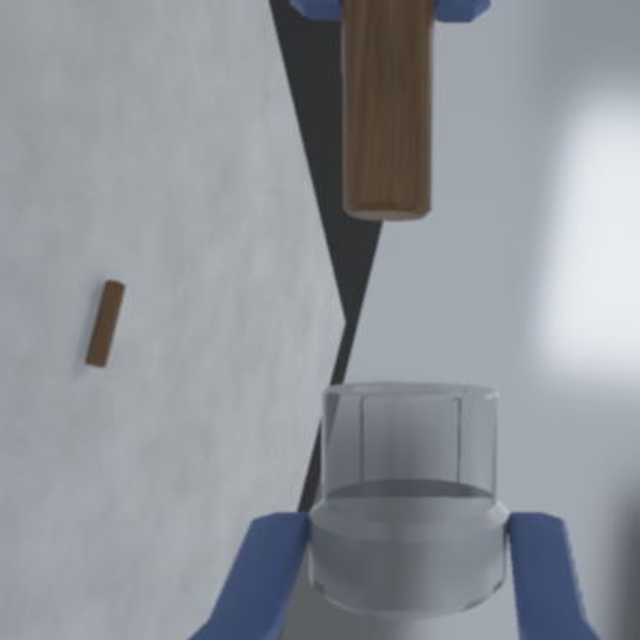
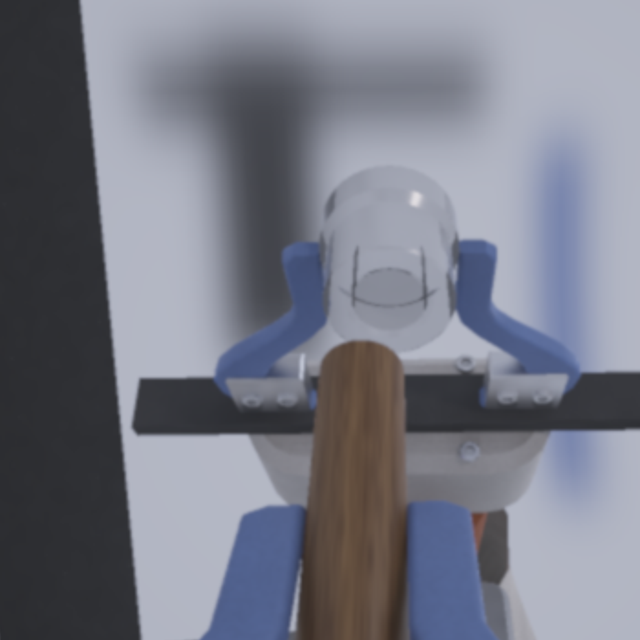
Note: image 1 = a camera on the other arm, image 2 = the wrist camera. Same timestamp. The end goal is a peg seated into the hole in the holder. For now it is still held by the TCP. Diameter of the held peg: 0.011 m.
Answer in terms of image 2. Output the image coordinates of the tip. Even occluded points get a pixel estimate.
[361, 367]
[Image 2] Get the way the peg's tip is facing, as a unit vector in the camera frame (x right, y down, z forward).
[-0.01, -0.67, 0.74]
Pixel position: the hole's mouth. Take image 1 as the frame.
[411, 389]
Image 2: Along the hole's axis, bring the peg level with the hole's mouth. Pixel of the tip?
[365, 274]
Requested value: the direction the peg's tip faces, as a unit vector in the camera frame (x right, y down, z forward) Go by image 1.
[-0.02, 0.99, 0.11]
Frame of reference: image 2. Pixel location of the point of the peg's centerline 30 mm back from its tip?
[355, 561]
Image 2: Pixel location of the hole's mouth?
[389, 304]
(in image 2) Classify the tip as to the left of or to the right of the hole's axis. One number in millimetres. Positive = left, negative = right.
+4
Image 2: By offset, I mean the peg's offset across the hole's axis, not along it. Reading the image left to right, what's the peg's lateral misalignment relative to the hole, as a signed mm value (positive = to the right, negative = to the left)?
-4 mm
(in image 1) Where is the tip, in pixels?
[387, 216]
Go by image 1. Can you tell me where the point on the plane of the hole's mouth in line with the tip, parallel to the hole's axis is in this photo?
[386, 384]
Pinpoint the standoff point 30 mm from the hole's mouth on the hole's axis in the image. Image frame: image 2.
[390, 447]
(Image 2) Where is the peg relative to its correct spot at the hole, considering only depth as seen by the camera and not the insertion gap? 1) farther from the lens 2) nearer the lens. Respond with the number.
2
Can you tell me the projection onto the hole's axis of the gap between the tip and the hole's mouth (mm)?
21 mm
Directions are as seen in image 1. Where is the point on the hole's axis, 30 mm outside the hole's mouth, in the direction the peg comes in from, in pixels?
[413, 128]
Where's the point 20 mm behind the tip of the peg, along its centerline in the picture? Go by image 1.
[388, 47]
